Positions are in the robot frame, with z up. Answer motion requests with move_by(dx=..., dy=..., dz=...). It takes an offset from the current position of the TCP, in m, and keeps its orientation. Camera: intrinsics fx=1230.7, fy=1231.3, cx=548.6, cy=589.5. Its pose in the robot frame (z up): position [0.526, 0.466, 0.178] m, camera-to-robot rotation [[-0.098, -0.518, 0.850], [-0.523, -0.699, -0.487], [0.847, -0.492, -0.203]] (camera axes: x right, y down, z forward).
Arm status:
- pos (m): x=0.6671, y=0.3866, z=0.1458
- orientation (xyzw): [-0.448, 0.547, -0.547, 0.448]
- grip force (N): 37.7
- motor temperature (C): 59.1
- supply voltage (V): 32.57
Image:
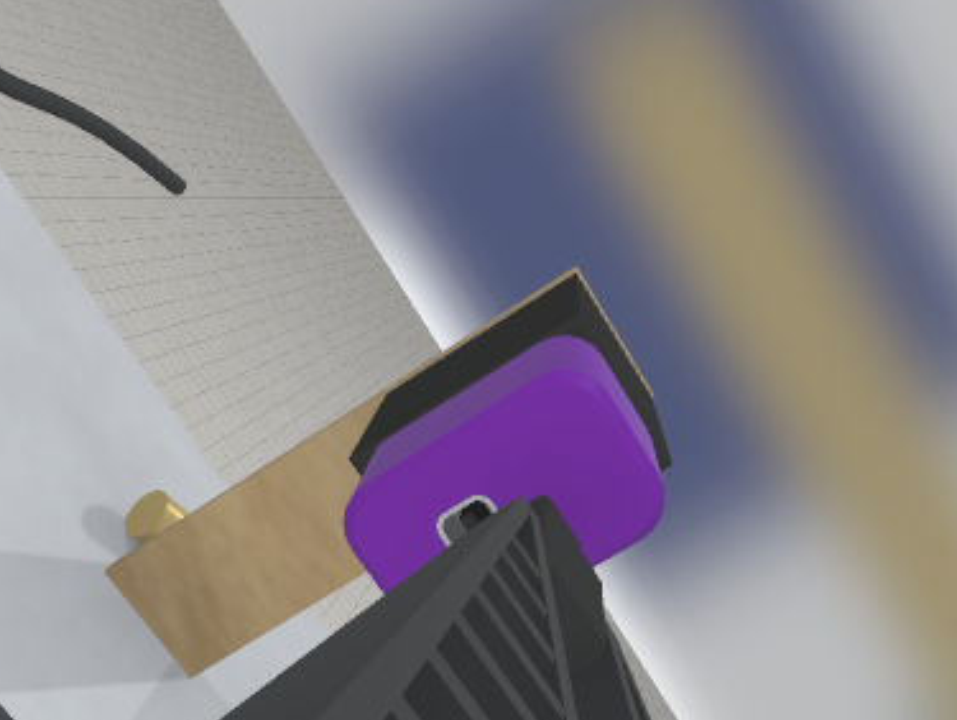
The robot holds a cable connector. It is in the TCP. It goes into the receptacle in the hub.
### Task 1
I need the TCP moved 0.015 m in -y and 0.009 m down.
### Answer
move_by(dx=0.0000, dy=-0.0150, dz=-0.0090)
